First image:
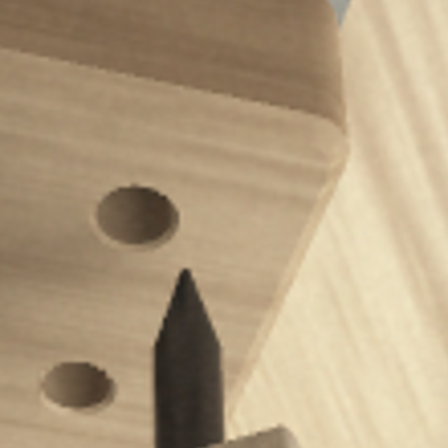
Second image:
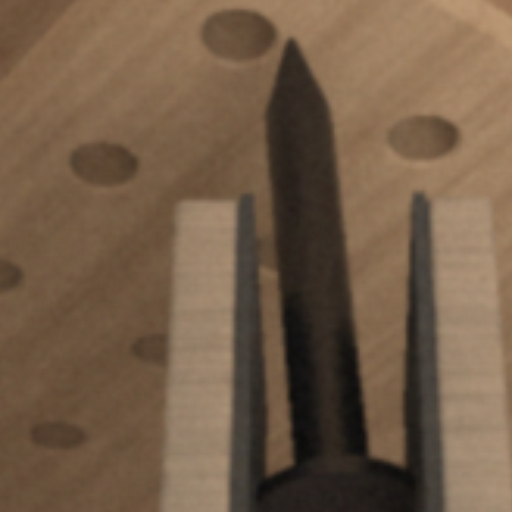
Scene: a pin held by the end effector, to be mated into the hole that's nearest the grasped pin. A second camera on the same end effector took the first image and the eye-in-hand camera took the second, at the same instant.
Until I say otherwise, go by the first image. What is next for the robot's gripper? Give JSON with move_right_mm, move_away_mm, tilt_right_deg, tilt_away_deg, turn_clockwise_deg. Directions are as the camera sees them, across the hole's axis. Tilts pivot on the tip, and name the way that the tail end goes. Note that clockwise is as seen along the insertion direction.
{"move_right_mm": -3.2, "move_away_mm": -2.5, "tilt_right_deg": 0, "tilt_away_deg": -5, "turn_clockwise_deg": 0}
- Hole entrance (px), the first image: x=134, y=219
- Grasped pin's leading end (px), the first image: x=185, y=272
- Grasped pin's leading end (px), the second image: x=291, y=41
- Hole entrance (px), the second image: x=237, y=39
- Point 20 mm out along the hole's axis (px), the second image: x=231, y=276
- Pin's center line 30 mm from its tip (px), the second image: x=328, y=431
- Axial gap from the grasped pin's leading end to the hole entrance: 2 mm
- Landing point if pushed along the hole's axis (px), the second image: x=291, y=18
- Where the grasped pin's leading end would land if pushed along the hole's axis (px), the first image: x=184, y=248
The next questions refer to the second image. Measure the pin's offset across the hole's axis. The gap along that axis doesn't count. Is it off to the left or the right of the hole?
right
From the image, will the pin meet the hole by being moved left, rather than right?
Yes
